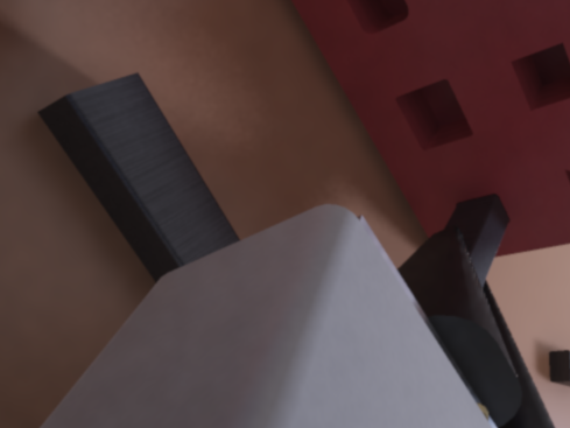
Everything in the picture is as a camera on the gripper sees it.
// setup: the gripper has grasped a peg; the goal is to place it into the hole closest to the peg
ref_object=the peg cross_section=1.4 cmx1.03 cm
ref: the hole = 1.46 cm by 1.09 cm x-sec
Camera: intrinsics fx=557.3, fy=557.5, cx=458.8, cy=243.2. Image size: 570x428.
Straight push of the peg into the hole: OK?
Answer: Yes. It's lined up and straight, so guide it straight in.

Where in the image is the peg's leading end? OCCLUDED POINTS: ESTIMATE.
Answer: (483, 212)

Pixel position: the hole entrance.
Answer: (482, 212)

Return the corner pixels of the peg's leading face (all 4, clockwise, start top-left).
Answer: (456, 203), (497, 193), (510, 221), (470, 230)

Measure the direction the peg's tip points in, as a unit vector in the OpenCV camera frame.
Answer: [0.30, -0.61, 0.74]

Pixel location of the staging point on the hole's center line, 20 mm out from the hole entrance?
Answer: (463, 253)

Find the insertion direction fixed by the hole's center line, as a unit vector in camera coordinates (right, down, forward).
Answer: [0.30, -0.61, 0.74]

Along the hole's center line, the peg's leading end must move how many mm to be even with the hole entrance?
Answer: 0 mm

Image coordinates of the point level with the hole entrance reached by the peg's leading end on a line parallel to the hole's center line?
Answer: (483, 212)

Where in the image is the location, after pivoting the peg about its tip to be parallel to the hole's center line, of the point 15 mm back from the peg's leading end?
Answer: (468, 242)
